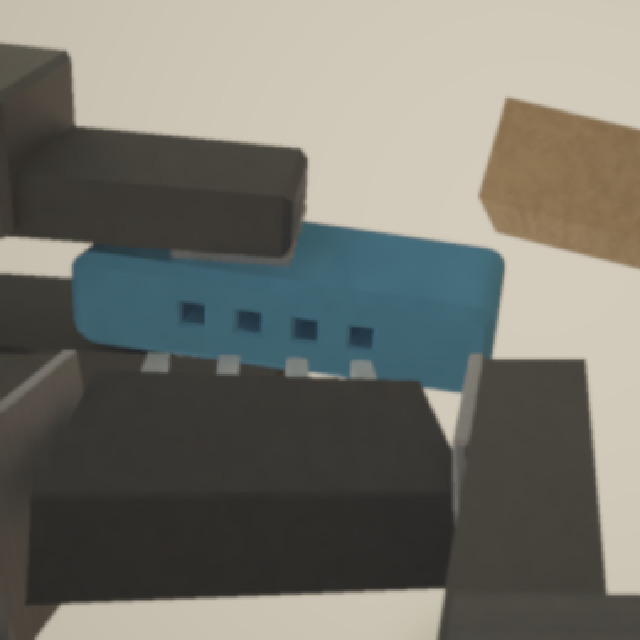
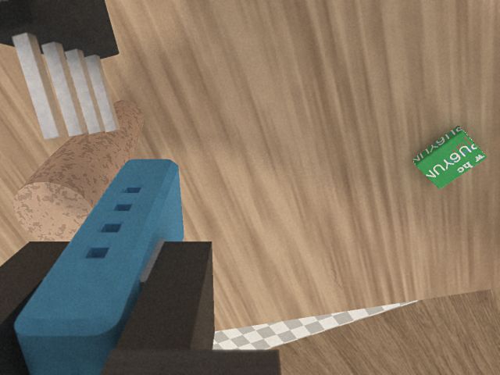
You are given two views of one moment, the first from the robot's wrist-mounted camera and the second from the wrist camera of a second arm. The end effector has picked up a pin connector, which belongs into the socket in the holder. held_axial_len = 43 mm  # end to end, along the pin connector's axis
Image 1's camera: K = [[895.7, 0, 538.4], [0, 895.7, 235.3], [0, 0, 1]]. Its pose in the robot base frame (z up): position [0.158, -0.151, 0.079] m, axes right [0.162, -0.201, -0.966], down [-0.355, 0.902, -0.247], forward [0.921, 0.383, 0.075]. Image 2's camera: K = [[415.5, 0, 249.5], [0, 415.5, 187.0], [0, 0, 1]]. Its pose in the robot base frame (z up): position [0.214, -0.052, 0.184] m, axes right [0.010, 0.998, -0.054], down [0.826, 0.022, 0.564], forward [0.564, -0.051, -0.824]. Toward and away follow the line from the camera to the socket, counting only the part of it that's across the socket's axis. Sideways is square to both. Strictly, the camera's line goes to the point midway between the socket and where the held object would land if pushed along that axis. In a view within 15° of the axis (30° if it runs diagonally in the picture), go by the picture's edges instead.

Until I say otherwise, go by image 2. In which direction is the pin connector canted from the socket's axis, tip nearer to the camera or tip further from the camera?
nearer
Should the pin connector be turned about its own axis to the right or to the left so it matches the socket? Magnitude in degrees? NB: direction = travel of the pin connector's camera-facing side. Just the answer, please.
right, 1°
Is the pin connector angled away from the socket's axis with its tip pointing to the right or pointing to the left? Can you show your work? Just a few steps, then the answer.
Tip at (88,133)
20 mm back along its center line: (55,24)
If it were straight, that would be at (67,18)
The difference has a component of 14.1 px to the left
At about 6.25 px/mm, that's 14.1 / 6.25 = 2.3 mm
Its tail end leans asin(2.3 / 20) = 7° that way, so its tip points to the right
So: right
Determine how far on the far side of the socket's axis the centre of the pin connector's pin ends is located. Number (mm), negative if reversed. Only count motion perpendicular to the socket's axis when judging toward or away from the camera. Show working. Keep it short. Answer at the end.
Image 2: tip at (88,133), socket at (116,215)
Image 1: tip at (262,366), socket at (276,327)
Let g be the gap along the axis, d the offset away from image 2's camera, and s the offset to the right in image 2
s ≈ -2.5 mm
In image 2 it looks 16.1 mm out along the axis: 0.88 g + 0.48 d + 0.01 s = 16.1
In image 1 it looks 5.0 mm out along the axis: 0.55 g - 0.6 d + 0.58 s = 5.0
Solving: g = 16.1 mm, d = 4.0 mm
So: +4.0
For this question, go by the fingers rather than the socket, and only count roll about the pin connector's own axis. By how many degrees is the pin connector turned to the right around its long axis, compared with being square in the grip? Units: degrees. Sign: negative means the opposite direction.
-8
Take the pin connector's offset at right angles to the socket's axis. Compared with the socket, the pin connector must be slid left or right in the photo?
Right
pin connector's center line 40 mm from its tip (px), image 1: (262,525)
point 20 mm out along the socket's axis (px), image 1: (228,406)
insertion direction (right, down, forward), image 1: [0.03, -0.39, 0.92]
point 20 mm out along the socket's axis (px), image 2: (100,117)
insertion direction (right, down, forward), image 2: [0.00, 0.90, 0.44]
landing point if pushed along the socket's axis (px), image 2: (102,208)
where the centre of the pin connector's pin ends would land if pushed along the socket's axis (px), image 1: (298,306)
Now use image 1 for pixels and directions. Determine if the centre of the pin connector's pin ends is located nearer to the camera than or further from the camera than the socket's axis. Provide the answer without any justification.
nearer
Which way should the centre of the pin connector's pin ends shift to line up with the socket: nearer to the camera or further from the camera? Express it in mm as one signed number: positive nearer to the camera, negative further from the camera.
-4.7
